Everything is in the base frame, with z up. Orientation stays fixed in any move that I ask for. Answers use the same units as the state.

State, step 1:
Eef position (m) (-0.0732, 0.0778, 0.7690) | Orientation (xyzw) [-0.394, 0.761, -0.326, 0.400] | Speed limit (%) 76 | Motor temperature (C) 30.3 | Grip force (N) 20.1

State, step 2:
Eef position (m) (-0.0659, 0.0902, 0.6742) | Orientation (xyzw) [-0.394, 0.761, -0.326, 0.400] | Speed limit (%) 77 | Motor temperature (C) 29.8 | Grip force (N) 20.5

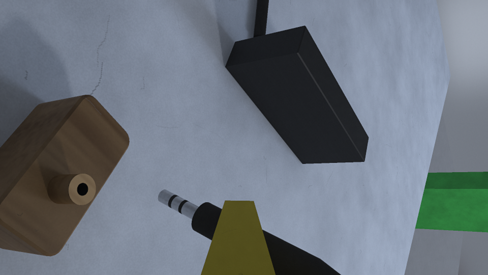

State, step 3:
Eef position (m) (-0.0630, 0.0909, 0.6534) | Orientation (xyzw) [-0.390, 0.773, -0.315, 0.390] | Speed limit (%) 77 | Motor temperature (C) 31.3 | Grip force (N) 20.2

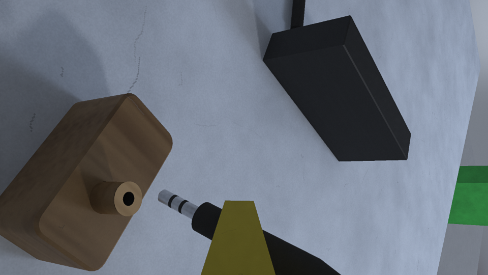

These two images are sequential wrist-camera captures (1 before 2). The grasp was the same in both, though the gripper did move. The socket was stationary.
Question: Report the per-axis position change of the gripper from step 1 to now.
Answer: (0.0102, 0.0131, -0.1156)
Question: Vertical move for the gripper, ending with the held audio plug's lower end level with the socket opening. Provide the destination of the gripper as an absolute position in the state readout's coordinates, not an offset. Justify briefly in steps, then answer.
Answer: Now at (-0.0630, 0.0909, 0.6534)
Move by (0.0000, 0.0000, -0.0096)
x: -0.0630 + 0.0000 = -0.0630
y: 0.0909 + 0.0000 = 0.0909
z: 0.6534 - 0.0096 = 0.6438
=> (-0.0630, 0.0909, 0.6438)
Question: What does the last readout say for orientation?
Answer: [-0.390, 0.773, -0.315, 0.390]
